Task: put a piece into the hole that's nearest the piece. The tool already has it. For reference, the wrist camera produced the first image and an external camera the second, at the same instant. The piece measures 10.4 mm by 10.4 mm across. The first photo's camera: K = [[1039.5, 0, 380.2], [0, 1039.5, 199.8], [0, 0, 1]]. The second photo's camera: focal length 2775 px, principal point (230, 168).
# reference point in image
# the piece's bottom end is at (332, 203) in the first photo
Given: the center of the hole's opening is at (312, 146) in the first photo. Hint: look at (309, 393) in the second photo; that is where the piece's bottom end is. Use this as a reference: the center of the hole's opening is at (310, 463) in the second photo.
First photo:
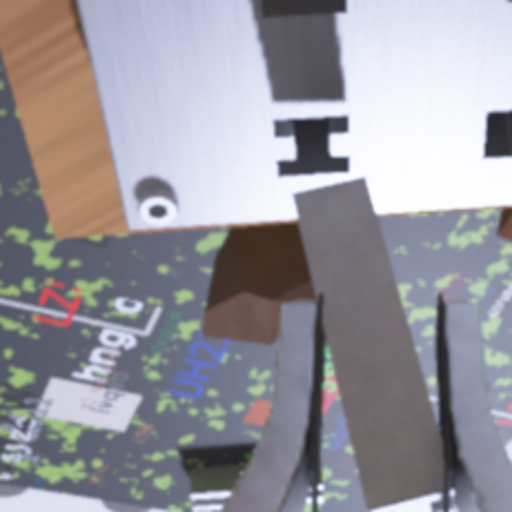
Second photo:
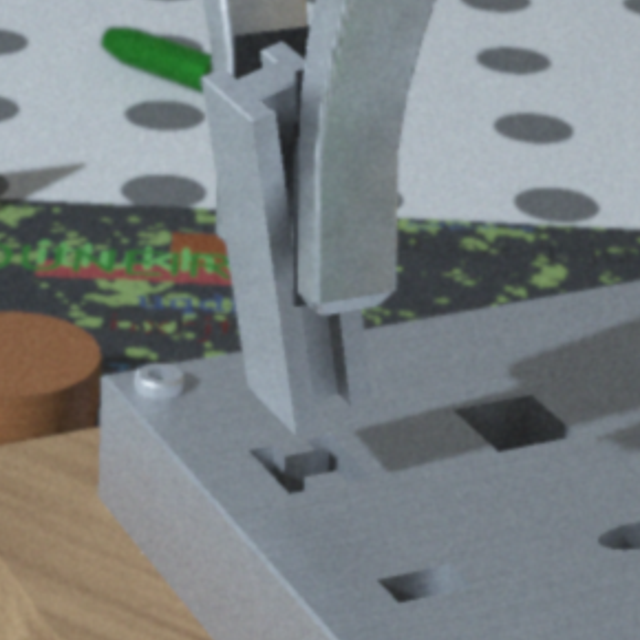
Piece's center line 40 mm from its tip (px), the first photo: (402, 471)
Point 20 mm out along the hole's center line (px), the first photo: (320, 240)
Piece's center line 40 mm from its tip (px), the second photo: (272, 118)
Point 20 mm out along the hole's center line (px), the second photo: (319, 313)
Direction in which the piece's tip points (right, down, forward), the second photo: [0.12, 0.79, 0.60]
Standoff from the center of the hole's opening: 10.8 mm
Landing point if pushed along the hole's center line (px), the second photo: (304, 474)
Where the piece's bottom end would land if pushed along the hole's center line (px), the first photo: (327, 155)
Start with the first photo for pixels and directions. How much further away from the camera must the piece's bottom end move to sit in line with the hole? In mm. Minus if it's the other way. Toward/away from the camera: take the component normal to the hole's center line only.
-1.8
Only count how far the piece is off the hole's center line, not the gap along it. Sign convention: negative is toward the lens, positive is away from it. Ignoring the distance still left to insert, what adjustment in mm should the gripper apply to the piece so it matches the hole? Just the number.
-1.8
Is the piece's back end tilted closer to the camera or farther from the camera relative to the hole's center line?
Farther
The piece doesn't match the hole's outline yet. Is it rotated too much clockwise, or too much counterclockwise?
It's rotated too much counterclockwise.
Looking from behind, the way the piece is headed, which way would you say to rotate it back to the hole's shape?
Clockwise.
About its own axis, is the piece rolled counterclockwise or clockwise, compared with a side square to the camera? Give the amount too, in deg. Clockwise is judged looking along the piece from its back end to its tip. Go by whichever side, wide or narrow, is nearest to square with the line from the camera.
Clockwise, 3°
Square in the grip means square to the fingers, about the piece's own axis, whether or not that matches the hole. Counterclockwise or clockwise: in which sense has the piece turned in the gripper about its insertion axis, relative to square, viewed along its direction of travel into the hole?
Counterclockwise
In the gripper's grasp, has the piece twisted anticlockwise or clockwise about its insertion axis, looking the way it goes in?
Anticlockwise
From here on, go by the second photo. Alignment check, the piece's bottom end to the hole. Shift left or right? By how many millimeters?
Right, 0.6 mm
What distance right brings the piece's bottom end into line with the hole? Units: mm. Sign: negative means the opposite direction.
0.6
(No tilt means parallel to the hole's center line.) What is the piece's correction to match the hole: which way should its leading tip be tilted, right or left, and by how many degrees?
Left, 8 degrees
